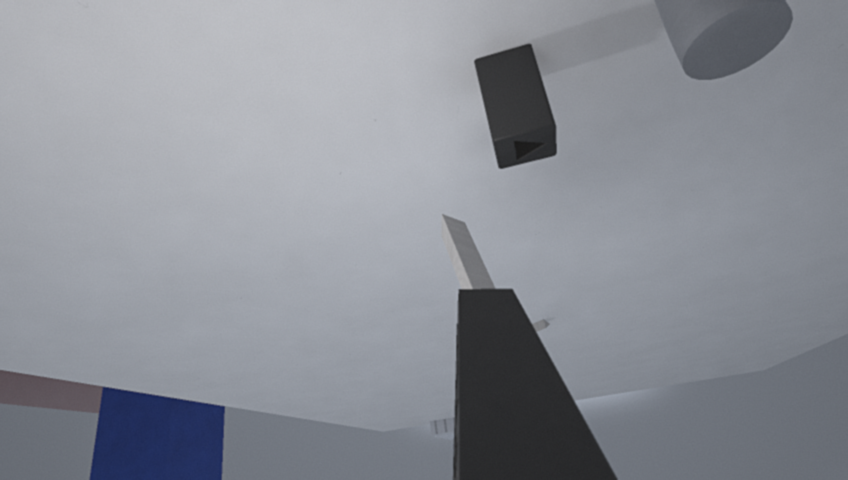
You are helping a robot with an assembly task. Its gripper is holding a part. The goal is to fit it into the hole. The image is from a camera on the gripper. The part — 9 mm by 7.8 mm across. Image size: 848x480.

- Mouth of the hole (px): (525, 148)
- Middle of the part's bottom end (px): (449, 224)
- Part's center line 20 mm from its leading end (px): (465, 263)
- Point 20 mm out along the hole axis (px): (540, 203)
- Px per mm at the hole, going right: 3.2
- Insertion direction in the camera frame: [-0.13, -0.89, 0.43]
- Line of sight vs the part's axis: 38°
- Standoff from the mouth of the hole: 16.0 mm
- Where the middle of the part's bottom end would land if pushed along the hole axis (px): (442, 182)
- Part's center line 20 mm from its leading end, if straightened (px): (459, 281)
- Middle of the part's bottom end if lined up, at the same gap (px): (537, 191)

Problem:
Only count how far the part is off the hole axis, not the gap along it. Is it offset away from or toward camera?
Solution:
Away

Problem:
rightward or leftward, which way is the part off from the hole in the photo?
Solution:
leftward

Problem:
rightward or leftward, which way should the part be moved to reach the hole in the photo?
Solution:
rightward

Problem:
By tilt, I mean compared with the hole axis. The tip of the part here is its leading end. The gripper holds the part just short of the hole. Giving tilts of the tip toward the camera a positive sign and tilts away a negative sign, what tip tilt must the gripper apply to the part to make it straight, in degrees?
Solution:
+25°

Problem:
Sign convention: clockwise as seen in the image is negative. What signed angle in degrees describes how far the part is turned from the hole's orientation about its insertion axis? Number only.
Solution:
-19

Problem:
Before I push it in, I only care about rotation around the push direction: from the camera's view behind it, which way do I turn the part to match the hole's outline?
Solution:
Counterclockwise

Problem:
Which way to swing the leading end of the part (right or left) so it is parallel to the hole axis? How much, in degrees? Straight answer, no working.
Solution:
11° right

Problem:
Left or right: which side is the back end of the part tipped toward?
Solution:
Right
